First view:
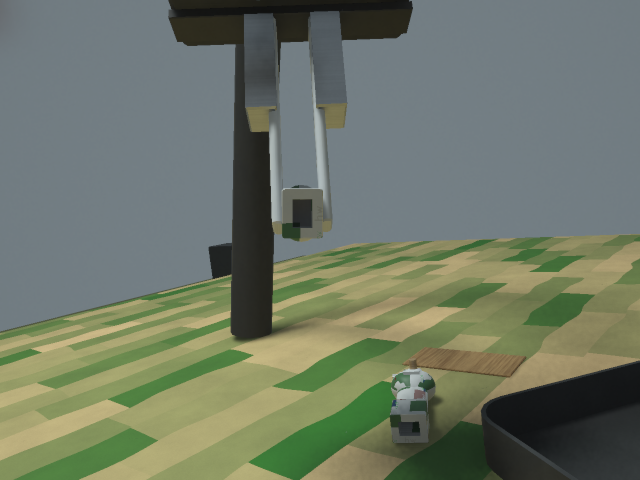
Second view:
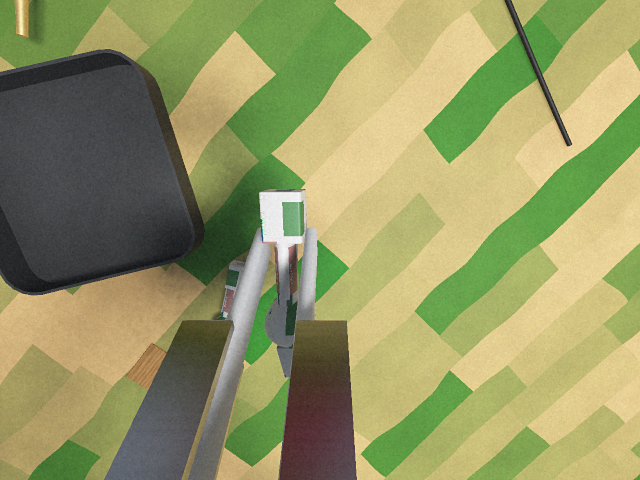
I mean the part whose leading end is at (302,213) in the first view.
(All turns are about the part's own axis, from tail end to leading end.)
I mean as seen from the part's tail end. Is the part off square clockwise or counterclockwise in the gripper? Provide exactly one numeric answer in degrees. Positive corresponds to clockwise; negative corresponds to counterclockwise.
-2.4

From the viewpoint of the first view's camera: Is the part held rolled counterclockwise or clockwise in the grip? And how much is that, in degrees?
2.4 degrees clockwise

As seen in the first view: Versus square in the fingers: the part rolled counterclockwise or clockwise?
clockwise
